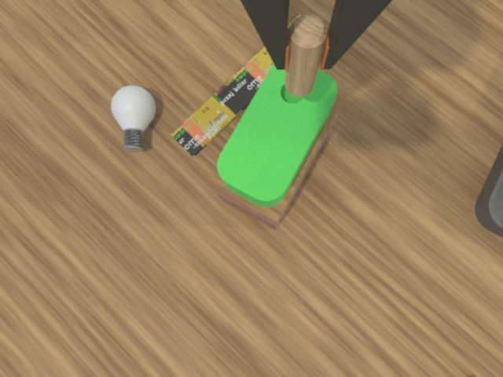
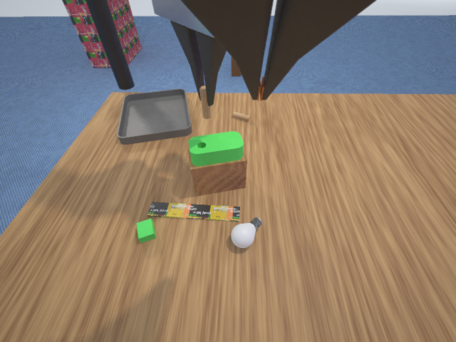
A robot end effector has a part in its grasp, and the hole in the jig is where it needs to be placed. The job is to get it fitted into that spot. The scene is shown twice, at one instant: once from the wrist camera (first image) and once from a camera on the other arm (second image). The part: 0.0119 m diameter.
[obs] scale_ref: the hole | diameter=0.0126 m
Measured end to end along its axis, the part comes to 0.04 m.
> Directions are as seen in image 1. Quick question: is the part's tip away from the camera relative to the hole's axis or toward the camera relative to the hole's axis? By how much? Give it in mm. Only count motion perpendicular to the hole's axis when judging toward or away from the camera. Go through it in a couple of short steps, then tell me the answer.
Image 1: leading end at [299, 84], hole at [292, 92]
Image 2: leading end at [207, 117], hole at [201, 145]
Let g be the gap along the axis, d the offset away from image 1's camera, and s the offset to the right in image 1
s ≈ 2.5 mm
In image 1 it looks 3.2 mm out along the axis: 0.41 g + 0.91 d - 0.01 s = 3.2
In image 2 it looks 35.0 mm out along the axis: 0.76 g - 0.25 d + 0.6 s = 35.0
Solving: g = 39.4 mm, d = -14.2 mm
So: Toward, 14.2 mm
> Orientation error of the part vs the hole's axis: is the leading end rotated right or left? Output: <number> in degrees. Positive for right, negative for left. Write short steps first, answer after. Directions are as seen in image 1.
Leading end at [299, 84]
30 mm back along its center line: [305, 45]
If it were straight, that would be at [305, 45]
The difference has a component of 0.4 px right
At about 2.97 px/mm, that's 0.4 / 2.97 = 0.1 mm
Its rear end leans asin(0.1 / 30) = 0° that way
So: 0
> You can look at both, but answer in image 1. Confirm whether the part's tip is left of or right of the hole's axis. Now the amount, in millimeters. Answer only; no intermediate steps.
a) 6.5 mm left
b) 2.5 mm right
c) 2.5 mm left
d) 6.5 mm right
b
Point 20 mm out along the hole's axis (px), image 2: [200, 133]
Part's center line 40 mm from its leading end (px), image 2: [204, 87]
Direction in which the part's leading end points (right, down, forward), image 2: [0.01, 0.68, 0.73]
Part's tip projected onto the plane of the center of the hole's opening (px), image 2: [209, 140]
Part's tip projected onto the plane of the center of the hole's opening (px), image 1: [293, 118]
